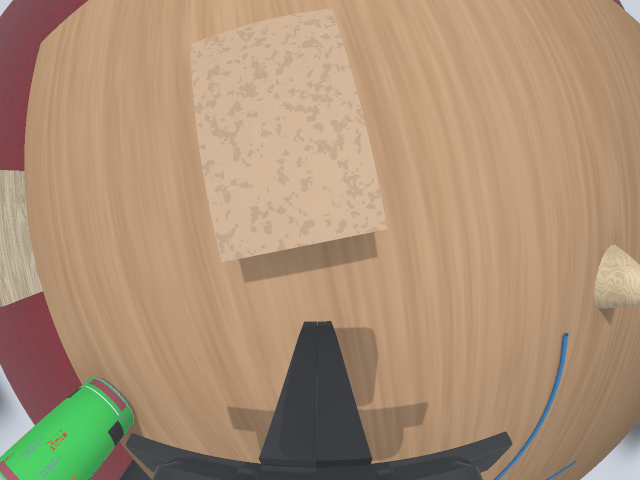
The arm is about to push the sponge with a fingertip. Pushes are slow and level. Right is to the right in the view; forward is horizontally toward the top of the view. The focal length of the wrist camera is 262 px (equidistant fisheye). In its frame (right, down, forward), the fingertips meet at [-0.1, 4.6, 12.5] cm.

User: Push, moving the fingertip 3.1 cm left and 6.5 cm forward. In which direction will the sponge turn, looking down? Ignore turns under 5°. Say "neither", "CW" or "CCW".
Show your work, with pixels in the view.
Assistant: The push goes from [318, 331] to [250, 198].
In the view, it goes mostly up.
The center of mass is at [281, 127]. Projected to the push's height, it's at [283, 132].
The push's line passes left of the center of mass.
Pushing up, left of the center of mass, turns it clockwise.
Answer: CW
